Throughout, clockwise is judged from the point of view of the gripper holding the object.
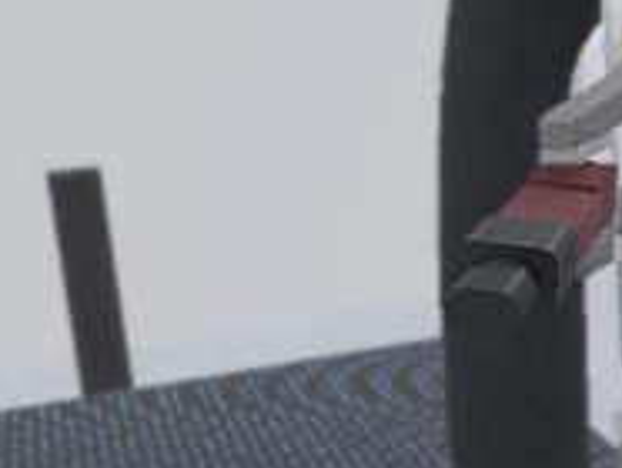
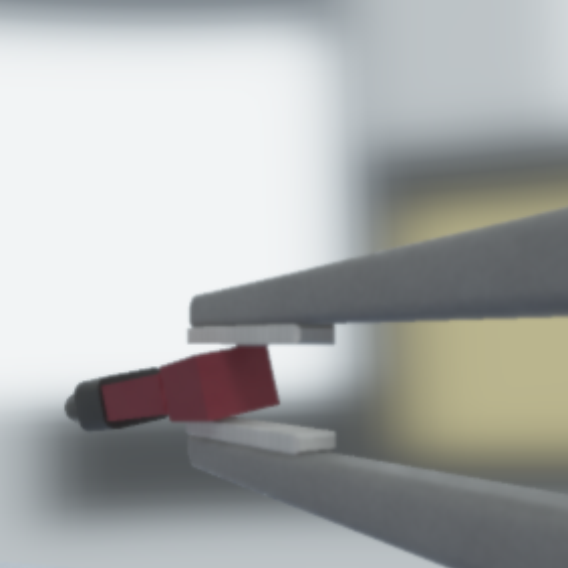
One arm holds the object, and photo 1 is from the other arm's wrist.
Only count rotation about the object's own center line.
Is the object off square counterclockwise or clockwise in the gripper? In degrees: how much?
Counterclockwise, 9°
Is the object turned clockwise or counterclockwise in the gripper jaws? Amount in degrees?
Counterclockwise, 9°
